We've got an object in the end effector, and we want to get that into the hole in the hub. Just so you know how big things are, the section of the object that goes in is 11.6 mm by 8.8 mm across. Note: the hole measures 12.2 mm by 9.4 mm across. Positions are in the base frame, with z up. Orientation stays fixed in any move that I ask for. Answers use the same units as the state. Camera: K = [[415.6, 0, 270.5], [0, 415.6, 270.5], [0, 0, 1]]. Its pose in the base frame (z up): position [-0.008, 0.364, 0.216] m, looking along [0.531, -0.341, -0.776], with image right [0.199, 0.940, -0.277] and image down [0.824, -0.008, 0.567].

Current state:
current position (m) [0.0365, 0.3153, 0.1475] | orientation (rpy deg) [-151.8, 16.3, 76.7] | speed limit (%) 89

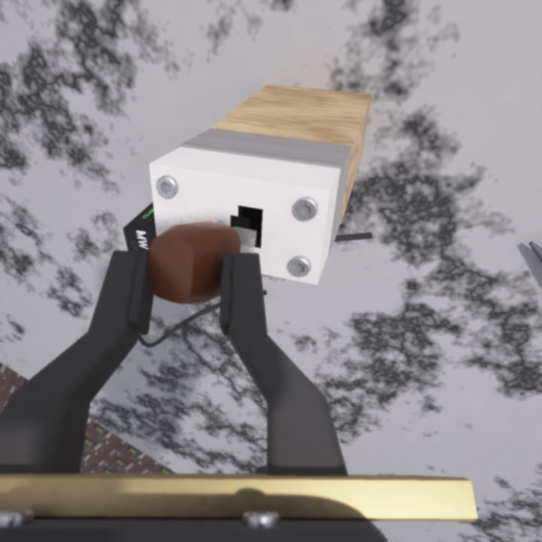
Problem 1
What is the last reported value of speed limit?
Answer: 89%
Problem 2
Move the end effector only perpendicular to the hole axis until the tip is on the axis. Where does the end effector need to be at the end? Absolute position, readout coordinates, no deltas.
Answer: [0.0314, 0.3170, 0.1470]
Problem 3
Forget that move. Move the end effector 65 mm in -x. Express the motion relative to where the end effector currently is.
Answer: [-0.0650, 0.0000, 0.0000]
